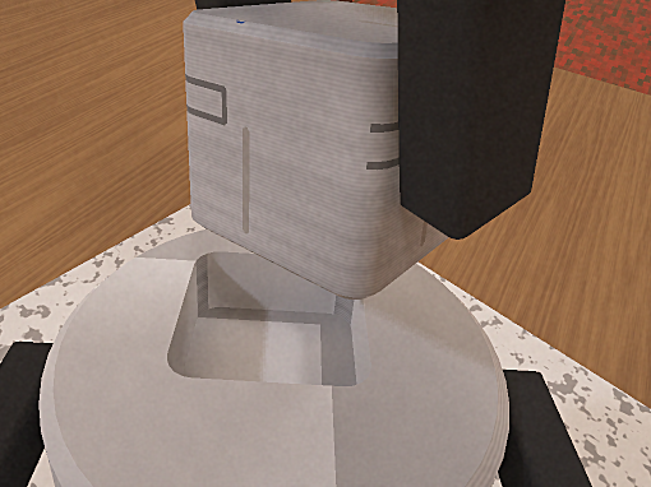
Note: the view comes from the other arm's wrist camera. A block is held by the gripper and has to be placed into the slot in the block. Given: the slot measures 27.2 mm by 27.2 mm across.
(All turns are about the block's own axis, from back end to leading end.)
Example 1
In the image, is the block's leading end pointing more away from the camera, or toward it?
away
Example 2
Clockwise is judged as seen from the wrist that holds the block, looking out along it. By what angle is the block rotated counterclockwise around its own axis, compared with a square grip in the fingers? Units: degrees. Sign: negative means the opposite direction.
14
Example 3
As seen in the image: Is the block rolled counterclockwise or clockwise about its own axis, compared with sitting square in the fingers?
counterclockwise
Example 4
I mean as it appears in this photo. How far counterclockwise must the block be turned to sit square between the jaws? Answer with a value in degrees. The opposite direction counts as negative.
-14
